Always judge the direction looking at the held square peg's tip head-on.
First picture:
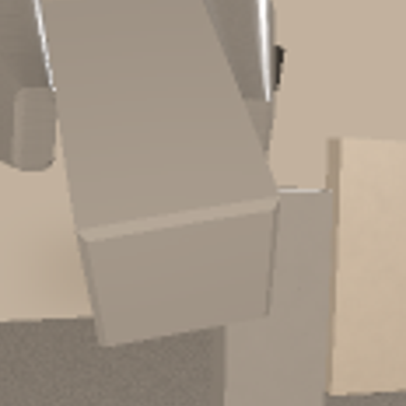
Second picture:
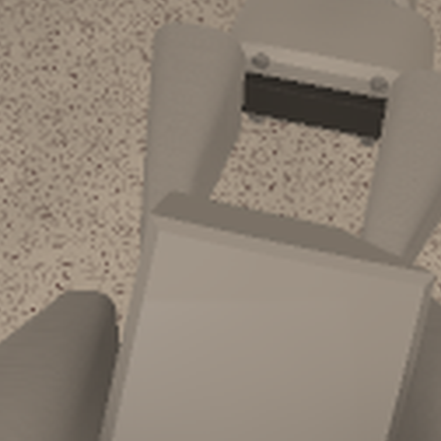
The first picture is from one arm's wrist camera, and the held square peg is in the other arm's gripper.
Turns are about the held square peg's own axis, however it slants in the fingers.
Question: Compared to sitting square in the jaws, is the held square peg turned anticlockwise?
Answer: Yes

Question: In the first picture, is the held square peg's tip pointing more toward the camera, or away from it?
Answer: Toward

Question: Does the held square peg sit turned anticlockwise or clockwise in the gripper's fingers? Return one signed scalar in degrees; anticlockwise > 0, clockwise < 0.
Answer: 13
